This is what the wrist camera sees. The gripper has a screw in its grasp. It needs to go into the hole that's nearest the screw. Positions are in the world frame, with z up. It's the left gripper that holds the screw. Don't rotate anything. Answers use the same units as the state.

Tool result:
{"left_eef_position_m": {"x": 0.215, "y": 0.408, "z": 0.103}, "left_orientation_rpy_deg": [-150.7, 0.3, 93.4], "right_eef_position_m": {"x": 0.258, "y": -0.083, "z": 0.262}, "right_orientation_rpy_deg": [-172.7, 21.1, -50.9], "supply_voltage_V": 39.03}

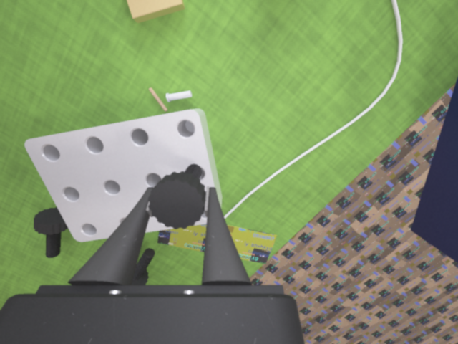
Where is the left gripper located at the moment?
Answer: {"x": 0.215, "y": 0.408, "z": 0.103}
